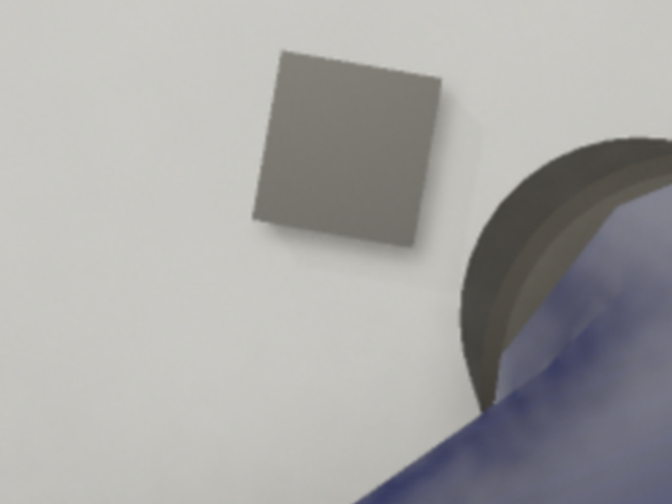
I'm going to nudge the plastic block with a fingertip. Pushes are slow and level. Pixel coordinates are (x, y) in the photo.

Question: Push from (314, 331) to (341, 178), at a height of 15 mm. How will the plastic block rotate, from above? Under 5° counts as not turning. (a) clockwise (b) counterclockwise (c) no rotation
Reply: c
